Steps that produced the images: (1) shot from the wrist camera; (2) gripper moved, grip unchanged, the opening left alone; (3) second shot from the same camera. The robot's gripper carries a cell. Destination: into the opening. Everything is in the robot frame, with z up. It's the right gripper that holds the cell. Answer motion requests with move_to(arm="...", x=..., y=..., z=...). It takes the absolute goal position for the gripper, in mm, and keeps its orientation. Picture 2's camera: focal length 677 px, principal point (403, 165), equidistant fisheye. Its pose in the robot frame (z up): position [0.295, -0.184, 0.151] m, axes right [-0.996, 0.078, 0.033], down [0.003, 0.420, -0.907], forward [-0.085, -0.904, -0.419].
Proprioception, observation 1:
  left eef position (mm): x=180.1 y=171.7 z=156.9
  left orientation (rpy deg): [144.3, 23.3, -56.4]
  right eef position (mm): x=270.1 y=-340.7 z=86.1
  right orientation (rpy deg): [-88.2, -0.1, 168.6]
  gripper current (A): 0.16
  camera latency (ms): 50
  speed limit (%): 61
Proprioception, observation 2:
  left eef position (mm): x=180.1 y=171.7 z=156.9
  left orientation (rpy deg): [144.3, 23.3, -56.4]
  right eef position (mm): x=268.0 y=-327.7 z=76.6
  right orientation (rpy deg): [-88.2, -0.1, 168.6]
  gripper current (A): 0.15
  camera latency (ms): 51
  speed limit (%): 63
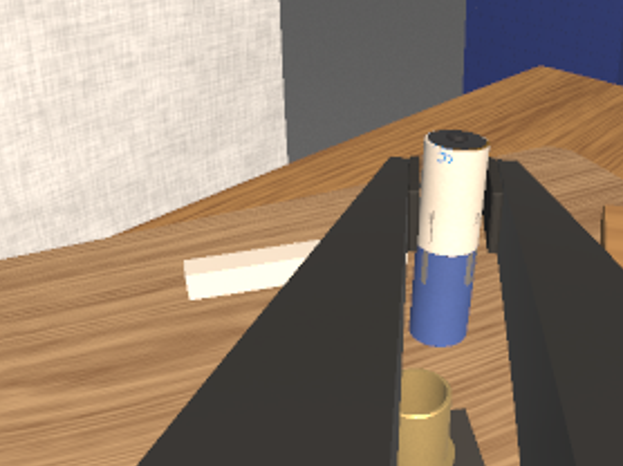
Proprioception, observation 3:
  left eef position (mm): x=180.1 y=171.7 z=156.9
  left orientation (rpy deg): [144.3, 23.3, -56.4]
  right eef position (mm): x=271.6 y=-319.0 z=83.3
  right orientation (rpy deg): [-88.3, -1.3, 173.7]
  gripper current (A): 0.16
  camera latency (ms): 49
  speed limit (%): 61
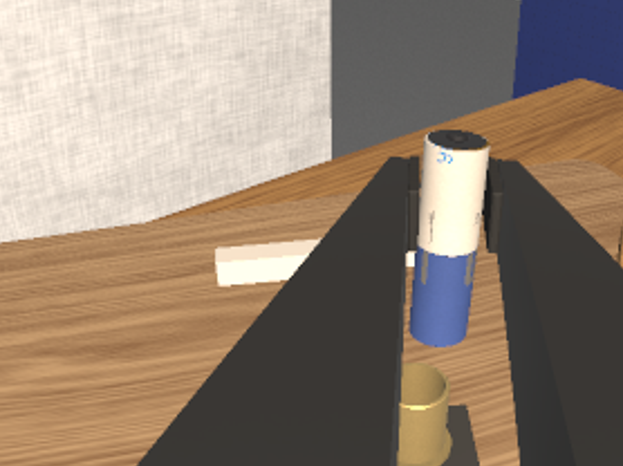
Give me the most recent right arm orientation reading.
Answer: [-88.3, -1.3, 173.7]

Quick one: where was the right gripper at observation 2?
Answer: x=268.0 y=-327.7 z=76.6

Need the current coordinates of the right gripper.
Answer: x=271.6 y=-319.0 z=83.3
